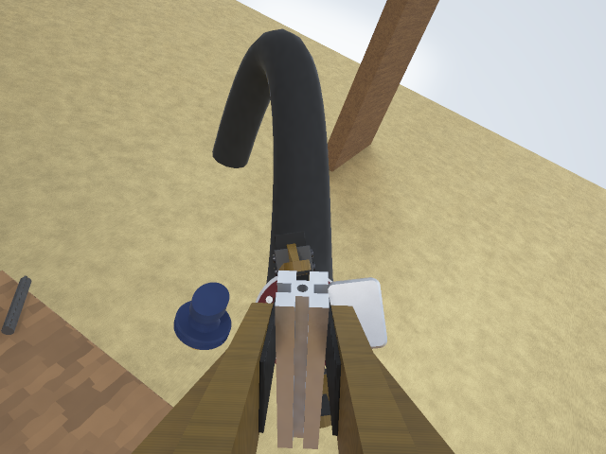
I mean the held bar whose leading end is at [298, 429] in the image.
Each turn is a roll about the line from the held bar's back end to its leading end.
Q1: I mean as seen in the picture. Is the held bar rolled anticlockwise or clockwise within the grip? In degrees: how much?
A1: 0°
